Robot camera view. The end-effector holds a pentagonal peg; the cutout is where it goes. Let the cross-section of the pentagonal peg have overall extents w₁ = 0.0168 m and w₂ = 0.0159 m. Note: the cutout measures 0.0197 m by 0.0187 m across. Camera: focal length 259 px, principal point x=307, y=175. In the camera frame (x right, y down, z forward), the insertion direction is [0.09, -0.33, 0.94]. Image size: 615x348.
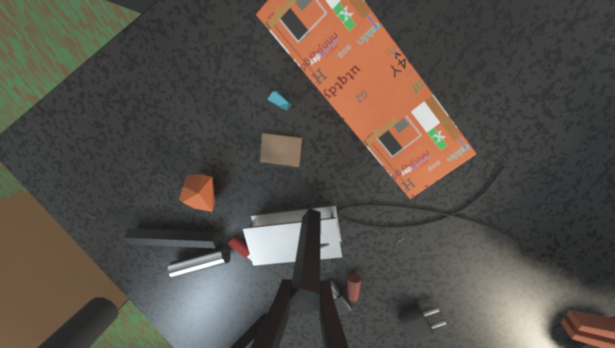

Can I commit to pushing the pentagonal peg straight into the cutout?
No. Swing the pentagonal peg's back end 2° left, pivoting on its tip. Roll it 10° counterclockwise, as seen from its back end. Move the pentagonal peg 8.1 mm right and 23.9 mm to the far side. Then slide it straight in.
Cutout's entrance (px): x=319, y=240
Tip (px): x=312, y=217
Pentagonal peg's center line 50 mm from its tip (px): x=309, y=251
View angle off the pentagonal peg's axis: 27°
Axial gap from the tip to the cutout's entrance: 2.5 mm
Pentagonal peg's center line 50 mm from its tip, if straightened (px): x=306, y=252
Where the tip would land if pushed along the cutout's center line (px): x=312, y=215
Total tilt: 3°
